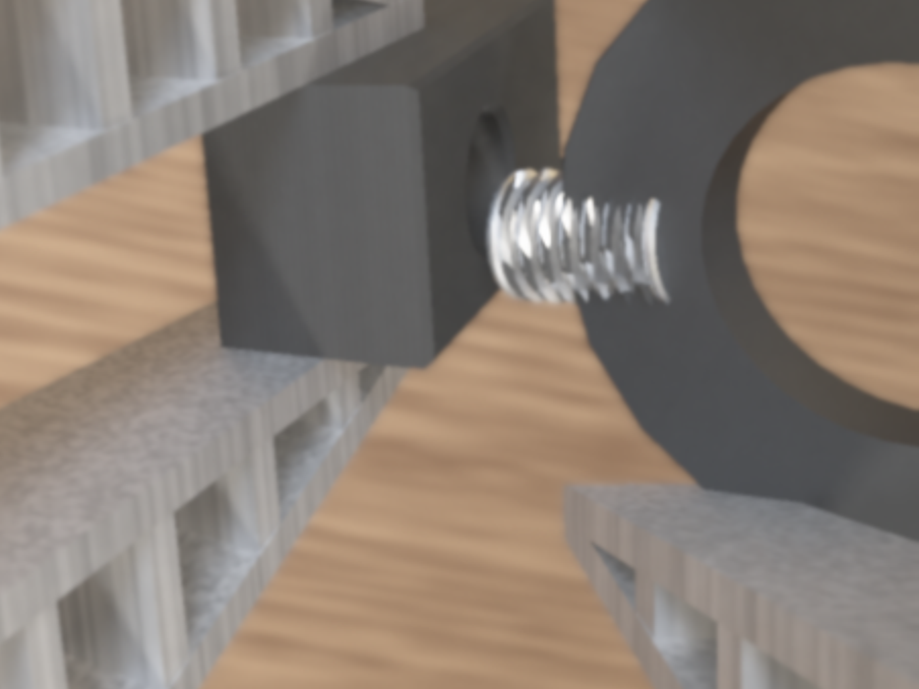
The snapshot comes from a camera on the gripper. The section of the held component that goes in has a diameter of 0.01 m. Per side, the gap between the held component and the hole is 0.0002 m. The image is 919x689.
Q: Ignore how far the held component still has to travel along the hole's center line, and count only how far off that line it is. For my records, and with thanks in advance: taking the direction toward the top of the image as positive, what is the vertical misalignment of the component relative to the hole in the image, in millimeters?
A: -4 mm
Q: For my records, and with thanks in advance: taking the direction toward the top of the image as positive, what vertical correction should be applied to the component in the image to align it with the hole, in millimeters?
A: +4 mm
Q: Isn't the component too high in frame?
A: No
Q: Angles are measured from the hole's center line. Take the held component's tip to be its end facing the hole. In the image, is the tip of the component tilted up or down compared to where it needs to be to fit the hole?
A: down
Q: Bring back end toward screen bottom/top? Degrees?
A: Toward screen bottom, 2°
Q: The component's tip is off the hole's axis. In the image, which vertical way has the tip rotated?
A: Down
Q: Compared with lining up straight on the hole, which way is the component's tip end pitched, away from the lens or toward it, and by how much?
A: Away from the lens, 12°
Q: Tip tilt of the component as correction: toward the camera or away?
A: As correction, the tip should be tilted 12° toward the camera.
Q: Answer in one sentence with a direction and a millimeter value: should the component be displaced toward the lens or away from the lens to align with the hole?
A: It should be displaced 2 mm toward the lens.
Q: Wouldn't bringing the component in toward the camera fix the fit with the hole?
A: Yes
